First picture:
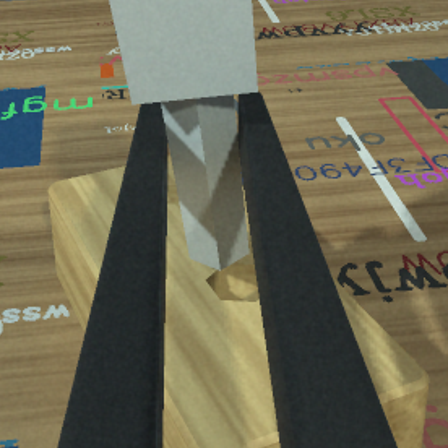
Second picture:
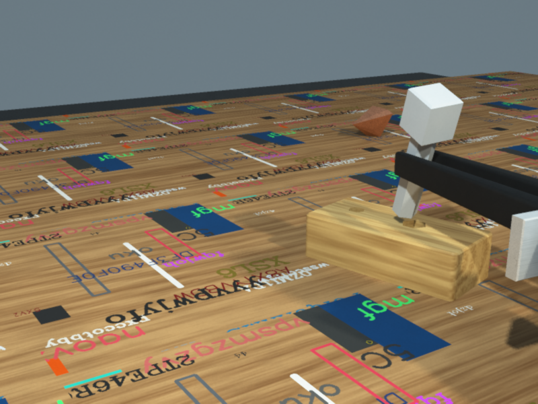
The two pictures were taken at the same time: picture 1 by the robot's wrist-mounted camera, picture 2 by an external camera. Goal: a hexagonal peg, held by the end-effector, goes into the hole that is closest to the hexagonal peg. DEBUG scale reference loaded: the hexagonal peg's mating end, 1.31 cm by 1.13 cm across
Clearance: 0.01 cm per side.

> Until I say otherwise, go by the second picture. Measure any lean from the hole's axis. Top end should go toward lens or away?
away

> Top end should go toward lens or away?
away

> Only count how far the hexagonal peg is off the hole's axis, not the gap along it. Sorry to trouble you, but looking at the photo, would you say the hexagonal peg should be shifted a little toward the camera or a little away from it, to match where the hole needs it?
toward

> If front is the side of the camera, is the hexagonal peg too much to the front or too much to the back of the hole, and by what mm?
Too much to the back, 0.8 mm.

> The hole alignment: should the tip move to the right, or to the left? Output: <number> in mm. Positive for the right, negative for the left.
+5.5

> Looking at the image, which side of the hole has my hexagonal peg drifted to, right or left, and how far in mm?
Left, 5.5 mm

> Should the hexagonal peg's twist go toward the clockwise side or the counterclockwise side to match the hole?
counterclockwise

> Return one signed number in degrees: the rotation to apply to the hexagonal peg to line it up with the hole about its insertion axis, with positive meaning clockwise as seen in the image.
-23
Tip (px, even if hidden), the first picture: [218, 244]
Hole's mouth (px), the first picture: [240, 281]
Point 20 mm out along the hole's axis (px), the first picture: [240, 191]
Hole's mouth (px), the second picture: [414, 224]
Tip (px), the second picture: [404, 212]
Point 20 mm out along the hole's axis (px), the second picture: [416, 187]
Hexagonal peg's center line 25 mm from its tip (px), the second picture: [414, 173]
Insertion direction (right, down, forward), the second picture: [-0.01, 0.95, 0.31]
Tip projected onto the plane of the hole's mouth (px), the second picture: [403, 222]
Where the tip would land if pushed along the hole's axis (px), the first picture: [219, 269]

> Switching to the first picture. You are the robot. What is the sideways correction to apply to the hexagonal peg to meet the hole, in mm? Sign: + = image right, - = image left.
+4.1 mm

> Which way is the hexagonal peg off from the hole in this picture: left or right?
left
